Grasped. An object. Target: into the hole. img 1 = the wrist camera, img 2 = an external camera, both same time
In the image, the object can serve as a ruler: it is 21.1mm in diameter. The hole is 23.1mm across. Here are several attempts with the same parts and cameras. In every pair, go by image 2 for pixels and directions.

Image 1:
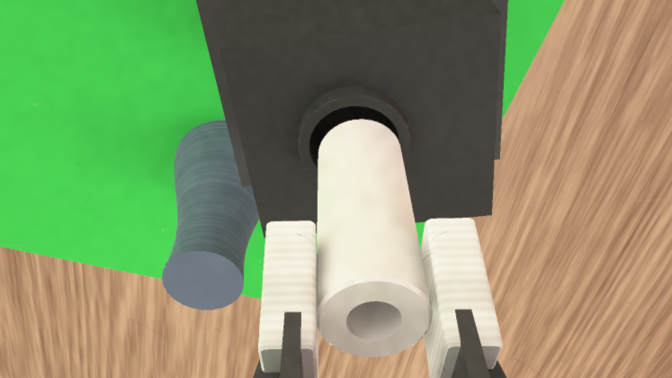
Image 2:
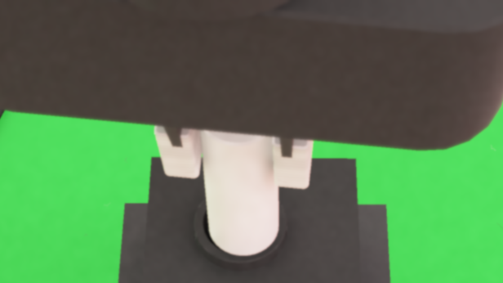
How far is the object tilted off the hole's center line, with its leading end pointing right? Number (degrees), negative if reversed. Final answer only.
0
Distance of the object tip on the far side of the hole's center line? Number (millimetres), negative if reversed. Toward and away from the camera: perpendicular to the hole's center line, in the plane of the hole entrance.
-2.2
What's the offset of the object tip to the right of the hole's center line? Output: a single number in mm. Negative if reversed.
1.0
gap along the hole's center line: 1.3 mm

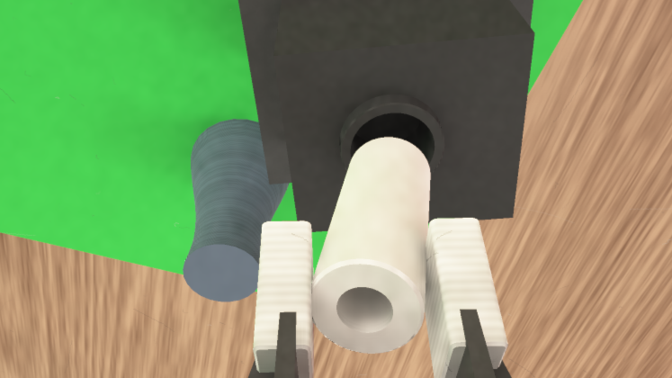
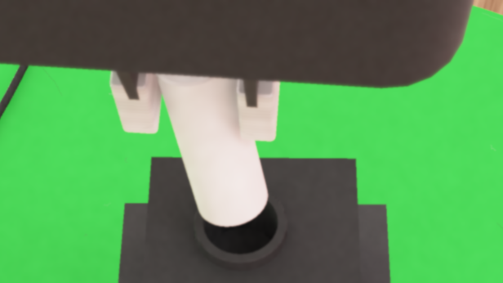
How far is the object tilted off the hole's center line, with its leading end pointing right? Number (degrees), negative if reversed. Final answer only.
9
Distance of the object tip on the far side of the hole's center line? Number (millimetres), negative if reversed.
0.4
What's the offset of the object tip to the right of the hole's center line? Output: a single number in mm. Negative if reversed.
-2.1
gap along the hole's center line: 12.3 mm
